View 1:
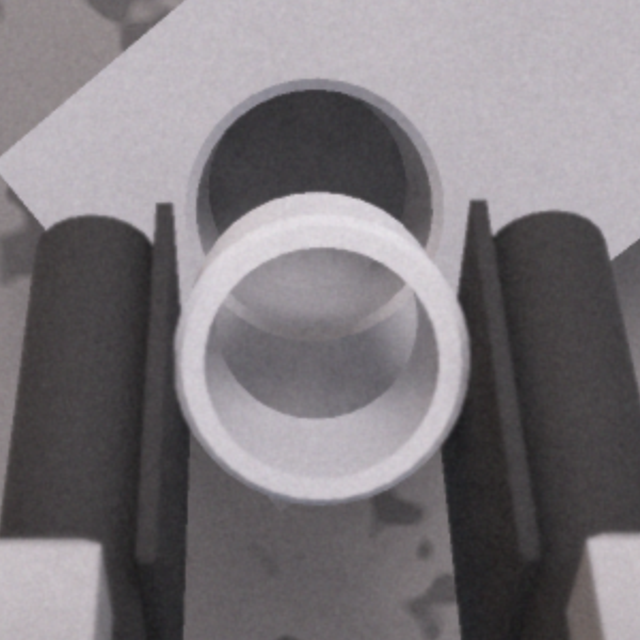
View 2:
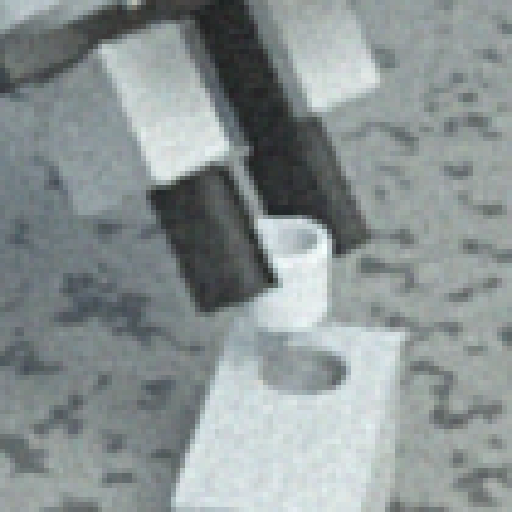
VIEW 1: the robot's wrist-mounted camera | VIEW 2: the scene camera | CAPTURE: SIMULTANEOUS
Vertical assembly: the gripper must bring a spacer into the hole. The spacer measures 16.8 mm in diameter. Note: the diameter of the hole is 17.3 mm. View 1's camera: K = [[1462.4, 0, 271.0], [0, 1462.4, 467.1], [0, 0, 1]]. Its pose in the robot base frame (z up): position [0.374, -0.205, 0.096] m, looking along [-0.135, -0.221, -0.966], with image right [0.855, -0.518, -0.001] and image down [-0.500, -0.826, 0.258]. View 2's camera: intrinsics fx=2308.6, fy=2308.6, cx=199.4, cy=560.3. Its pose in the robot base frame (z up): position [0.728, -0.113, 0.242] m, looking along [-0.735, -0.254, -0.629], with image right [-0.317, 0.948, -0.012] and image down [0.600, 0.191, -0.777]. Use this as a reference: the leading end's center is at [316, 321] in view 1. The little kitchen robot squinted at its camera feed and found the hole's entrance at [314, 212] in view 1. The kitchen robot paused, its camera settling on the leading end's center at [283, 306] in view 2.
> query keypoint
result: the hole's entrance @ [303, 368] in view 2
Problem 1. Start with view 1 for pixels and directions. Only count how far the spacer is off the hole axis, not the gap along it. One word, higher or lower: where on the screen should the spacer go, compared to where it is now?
higher
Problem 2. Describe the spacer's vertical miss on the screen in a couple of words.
Too far down
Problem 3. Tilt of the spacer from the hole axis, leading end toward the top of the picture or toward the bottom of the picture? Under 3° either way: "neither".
neither
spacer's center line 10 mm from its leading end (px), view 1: [319, 349]
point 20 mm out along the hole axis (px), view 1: [323, 243]
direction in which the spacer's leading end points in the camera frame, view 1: [0.01, -0.27, 0.96]
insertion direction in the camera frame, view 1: [0.00, -0.26, 0.97]
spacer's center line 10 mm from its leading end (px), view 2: [283, 261]
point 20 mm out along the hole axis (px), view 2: [304, 279]
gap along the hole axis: 11.1 mm
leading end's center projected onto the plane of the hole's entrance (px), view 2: [282, 354]
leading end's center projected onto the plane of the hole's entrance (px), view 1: [312, 296]
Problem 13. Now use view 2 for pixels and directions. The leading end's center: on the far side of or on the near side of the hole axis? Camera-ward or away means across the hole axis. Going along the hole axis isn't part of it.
far side
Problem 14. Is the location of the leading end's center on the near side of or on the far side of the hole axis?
far side
